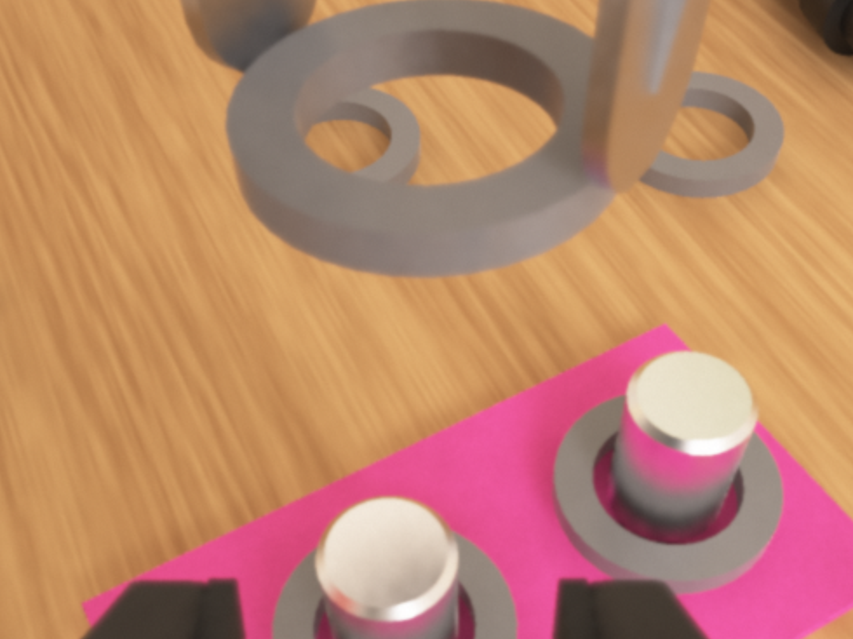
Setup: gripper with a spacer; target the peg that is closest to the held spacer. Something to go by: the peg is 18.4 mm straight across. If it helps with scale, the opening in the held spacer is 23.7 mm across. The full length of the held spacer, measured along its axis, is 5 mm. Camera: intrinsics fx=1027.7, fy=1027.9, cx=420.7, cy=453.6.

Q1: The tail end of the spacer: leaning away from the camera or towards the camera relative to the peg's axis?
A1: Away
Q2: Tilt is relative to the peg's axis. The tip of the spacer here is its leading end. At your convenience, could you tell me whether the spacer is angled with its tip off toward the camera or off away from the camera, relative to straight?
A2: Toward
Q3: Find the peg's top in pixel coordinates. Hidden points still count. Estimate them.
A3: [386, 551]
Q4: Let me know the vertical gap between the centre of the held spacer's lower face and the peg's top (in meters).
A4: 0.0541 m
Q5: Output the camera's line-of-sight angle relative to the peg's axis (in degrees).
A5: 29°
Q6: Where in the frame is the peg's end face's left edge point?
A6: [324, 555]
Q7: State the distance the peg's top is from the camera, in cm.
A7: 13.3 cm
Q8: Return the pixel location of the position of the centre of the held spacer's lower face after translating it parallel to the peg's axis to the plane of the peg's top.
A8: [438, 473]
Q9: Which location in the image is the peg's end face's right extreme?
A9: [448, 547]
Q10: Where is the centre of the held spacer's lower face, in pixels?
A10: [430, 147]
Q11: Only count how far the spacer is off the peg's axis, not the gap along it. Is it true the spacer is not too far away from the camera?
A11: No
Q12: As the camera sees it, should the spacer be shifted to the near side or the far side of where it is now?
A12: the near side
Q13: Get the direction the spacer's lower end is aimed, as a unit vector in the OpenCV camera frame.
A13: [0.04, 0.62, 0.78]
